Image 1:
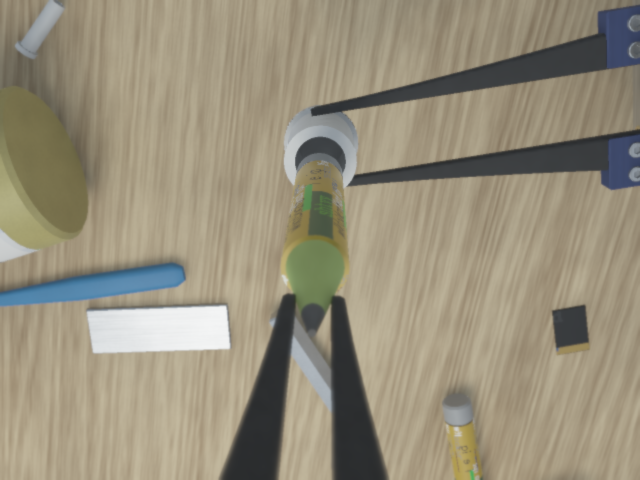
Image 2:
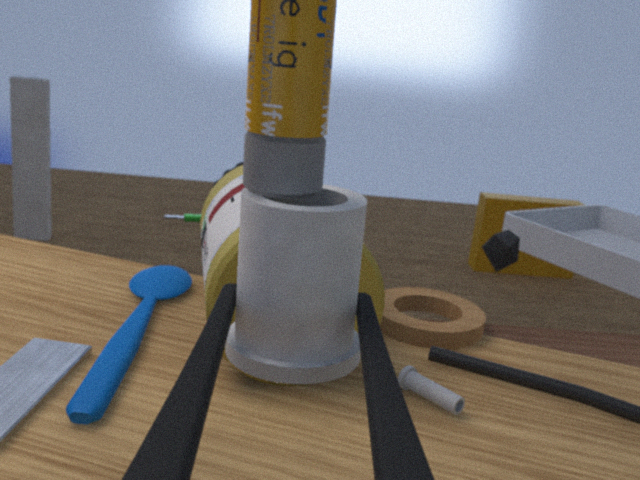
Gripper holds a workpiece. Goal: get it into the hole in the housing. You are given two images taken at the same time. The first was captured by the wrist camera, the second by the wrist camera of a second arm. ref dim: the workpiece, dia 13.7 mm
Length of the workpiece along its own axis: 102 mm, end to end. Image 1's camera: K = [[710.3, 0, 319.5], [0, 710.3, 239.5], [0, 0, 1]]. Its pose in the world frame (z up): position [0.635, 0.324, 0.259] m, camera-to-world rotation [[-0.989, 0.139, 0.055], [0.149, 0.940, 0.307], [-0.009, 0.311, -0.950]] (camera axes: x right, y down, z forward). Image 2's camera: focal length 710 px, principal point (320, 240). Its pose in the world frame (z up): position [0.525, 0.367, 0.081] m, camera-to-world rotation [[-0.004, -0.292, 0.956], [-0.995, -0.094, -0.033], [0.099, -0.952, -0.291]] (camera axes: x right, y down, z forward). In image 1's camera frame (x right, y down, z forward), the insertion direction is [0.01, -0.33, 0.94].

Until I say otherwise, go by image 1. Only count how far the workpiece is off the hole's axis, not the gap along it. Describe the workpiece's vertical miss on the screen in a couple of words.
Too far down
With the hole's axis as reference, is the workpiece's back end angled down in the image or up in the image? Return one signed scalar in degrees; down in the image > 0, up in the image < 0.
+0.1
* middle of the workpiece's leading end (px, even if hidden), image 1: (319, 175)
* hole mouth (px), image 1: (320, 161)
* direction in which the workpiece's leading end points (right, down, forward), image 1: [0.01, -0.33, 0.94]
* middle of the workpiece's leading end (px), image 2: (282, 190)
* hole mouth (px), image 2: (304, 195)
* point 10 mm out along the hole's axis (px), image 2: (308, 137)
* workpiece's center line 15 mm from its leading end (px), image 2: (287, 102)
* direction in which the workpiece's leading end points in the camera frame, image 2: [-0.08, 0.96, 0.29]
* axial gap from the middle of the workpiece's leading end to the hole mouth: 0.4 mm
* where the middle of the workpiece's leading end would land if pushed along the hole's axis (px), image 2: (282, 192)
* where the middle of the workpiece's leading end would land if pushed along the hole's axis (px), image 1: (319, 174)
